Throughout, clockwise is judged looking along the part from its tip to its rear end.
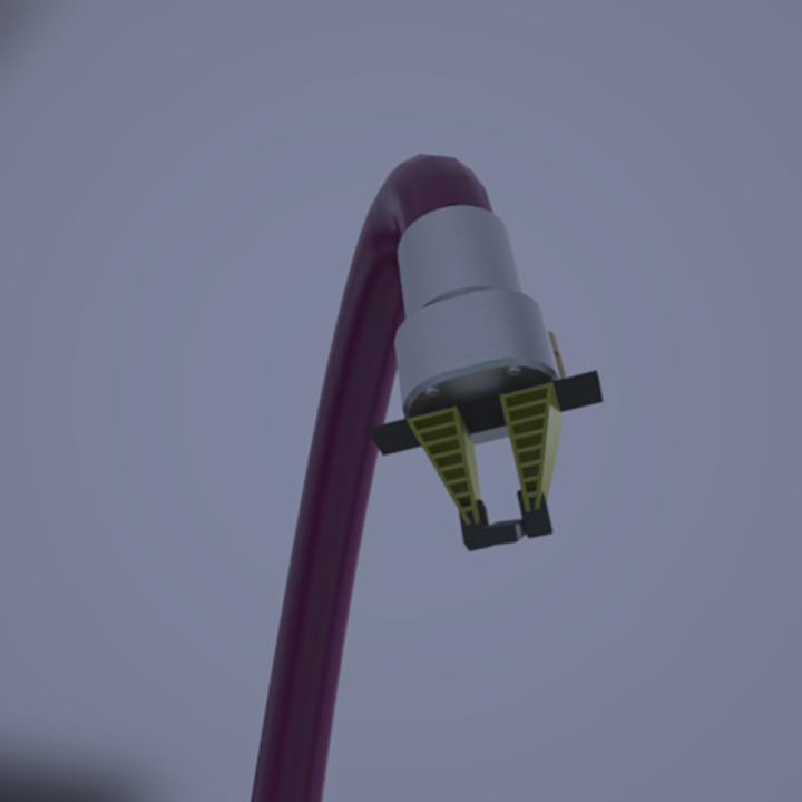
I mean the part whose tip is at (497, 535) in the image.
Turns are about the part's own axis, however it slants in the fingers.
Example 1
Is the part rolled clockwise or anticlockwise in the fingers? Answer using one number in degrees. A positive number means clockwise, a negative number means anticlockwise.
4.8
